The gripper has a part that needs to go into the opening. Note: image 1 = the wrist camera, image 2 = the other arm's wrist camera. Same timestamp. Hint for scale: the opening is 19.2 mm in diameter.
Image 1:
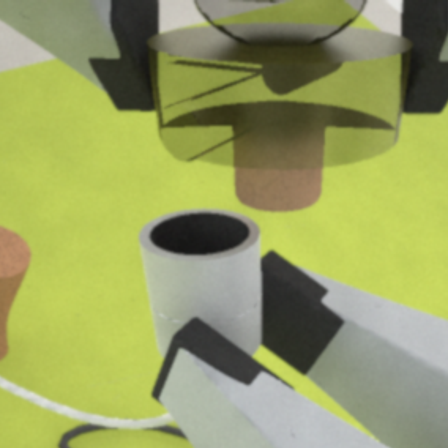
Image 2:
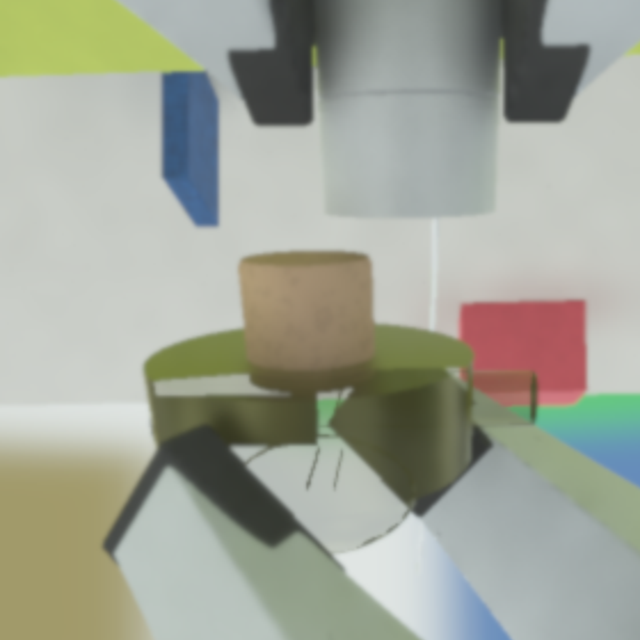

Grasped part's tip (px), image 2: [305, 257]
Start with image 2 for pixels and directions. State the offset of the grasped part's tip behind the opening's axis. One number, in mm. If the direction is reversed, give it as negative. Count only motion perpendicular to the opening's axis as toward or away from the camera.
-9.3
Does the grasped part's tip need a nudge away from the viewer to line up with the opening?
Yes
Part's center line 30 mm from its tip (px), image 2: [319, 478]
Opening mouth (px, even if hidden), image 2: [409, 211]
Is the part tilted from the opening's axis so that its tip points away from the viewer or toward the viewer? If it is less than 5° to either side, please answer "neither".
neither
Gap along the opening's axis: 4.5 mm
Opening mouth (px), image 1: [200, 232]
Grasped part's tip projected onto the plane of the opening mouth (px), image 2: [302, 218]
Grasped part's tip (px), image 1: [278, 195]
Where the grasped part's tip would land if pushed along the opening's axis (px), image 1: [277, 217]
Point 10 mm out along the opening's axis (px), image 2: [409, 288]
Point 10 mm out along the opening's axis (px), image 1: [195, 179]
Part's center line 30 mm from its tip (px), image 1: [280, 10]
